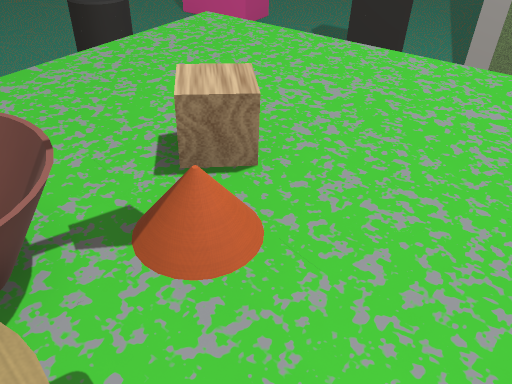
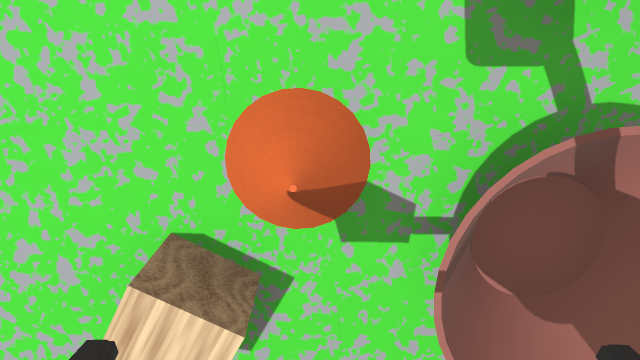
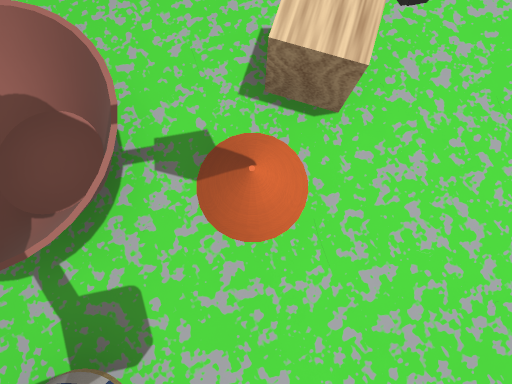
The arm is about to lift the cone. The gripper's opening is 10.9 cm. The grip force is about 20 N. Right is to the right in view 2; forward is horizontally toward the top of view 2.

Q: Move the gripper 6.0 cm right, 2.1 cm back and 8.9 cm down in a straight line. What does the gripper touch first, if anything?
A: Nothing
